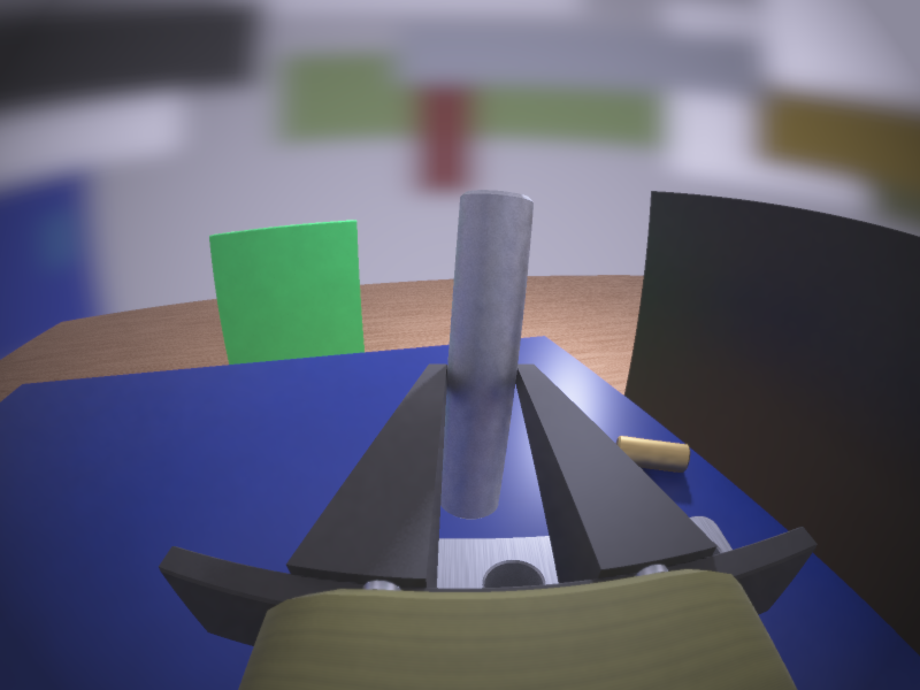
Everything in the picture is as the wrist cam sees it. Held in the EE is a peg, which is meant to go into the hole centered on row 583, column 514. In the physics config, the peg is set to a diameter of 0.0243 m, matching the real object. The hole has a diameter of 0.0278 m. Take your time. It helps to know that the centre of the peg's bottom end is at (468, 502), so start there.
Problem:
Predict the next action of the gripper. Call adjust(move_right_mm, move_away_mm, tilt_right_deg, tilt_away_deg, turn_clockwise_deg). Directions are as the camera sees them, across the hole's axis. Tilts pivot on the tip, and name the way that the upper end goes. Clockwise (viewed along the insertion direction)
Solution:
adjust(23.5, -7.3, -3, -8, 0)
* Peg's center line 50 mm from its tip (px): (480, 389)
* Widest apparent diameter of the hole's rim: 59 px
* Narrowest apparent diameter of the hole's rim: 46 px
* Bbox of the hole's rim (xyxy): [484, 561, 543, 608]
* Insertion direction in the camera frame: [-0.01, 0.93, 0.36]
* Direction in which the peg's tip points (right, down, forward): [-0.08, 0.97, 0.24]
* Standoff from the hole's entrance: 46 mm
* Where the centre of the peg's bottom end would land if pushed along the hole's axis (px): (466, 567)
